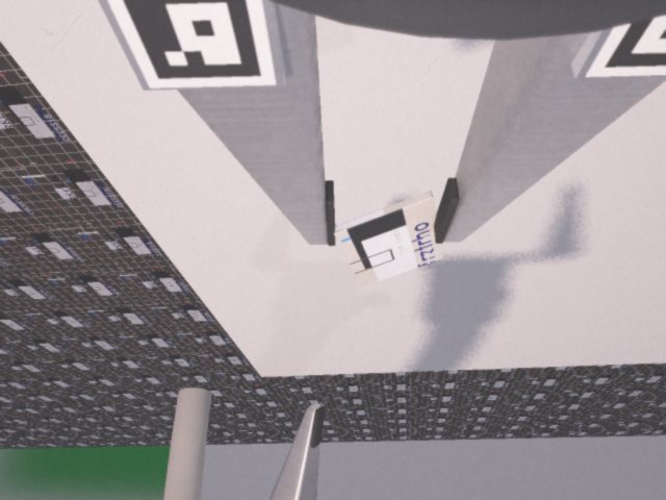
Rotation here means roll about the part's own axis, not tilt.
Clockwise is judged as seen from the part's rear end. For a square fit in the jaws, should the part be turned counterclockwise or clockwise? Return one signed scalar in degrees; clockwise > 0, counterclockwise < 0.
14
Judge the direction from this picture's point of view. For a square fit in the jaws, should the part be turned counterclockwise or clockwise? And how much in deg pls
14° clockwise
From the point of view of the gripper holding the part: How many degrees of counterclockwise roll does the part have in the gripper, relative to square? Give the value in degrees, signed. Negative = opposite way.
14
